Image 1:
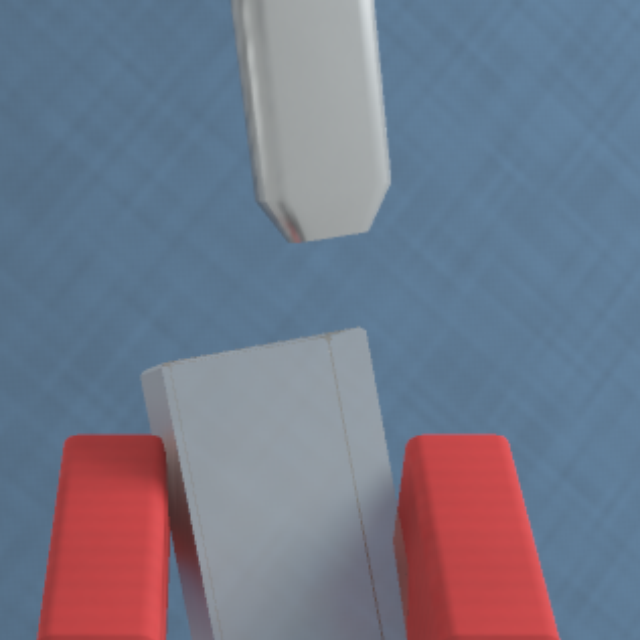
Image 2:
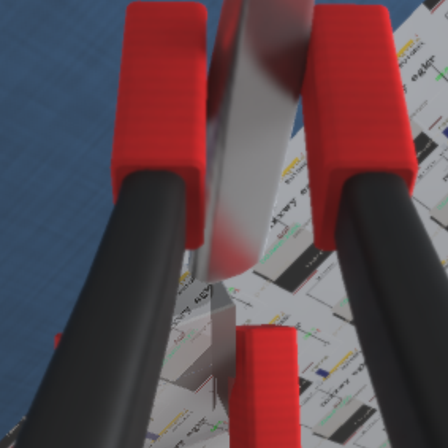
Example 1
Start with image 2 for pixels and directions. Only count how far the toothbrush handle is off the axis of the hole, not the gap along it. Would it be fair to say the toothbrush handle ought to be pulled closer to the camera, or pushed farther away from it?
pushed
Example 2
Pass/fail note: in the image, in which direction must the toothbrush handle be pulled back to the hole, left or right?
Left
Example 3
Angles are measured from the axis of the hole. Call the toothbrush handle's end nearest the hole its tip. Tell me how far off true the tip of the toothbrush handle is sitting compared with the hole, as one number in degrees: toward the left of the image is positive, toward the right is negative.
4.2°
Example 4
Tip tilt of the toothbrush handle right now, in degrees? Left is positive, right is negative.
+4.2°
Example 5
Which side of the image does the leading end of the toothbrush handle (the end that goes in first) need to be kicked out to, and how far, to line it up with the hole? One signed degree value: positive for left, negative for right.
-4.2°
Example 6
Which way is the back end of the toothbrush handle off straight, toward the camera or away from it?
Toward the camera, by 10.8°.
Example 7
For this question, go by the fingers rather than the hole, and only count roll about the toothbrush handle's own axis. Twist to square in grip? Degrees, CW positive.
+22.8°
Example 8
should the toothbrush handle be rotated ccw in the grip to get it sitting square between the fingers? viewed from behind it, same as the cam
no
